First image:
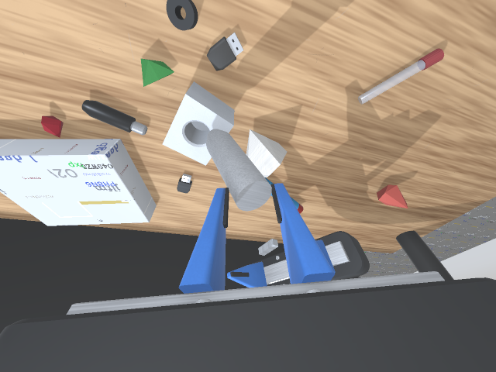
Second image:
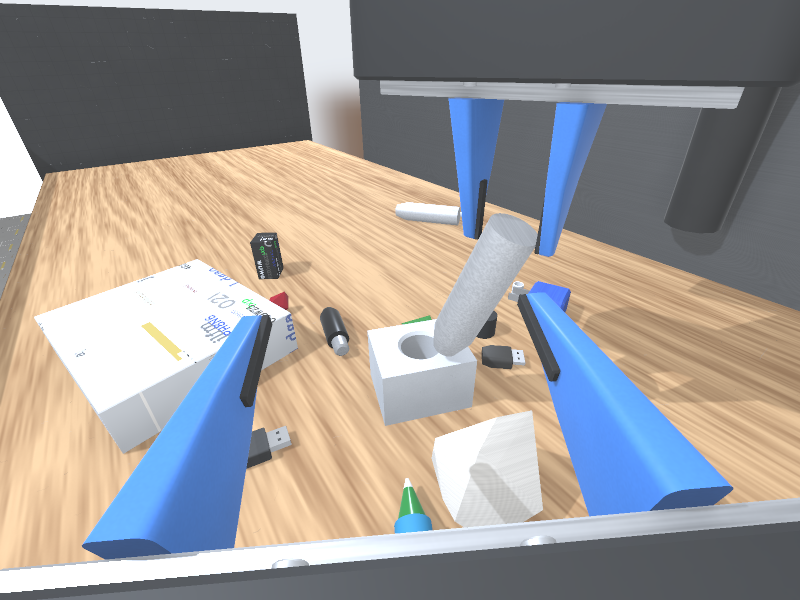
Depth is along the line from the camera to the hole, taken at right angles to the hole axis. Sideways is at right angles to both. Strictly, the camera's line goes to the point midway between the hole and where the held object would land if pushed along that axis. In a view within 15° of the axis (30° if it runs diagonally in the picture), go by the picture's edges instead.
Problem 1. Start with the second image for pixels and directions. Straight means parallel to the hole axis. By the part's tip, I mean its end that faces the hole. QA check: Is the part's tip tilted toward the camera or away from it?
The tip is tilted 11° away from the camera.
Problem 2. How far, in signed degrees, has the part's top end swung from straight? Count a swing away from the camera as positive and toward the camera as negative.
-11°
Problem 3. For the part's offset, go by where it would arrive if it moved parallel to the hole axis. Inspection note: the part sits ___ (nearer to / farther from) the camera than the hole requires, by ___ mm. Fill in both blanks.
Nearer to, 9.4 mm
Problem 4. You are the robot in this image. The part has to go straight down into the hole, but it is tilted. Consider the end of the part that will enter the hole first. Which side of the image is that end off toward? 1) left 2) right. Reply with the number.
1
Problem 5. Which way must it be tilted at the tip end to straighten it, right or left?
right
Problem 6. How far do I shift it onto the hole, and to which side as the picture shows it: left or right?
15.4 mm to the left
